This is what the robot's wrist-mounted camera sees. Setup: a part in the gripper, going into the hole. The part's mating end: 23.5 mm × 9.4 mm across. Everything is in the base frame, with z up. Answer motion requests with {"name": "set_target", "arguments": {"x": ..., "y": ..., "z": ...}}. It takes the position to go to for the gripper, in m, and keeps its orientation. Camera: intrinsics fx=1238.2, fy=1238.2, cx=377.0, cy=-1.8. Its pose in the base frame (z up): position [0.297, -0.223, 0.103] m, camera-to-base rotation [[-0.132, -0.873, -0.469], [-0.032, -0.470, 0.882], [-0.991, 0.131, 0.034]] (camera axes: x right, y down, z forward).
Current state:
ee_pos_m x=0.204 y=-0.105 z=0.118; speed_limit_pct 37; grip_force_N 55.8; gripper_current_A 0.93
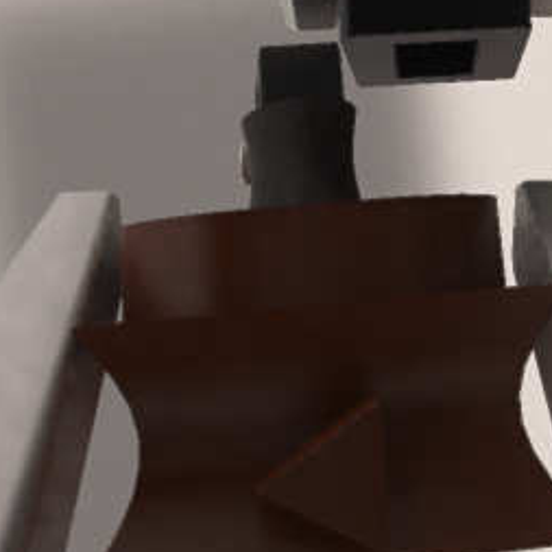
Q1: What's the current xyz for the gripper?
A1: x=0.204 y=-0.105 z=0.118
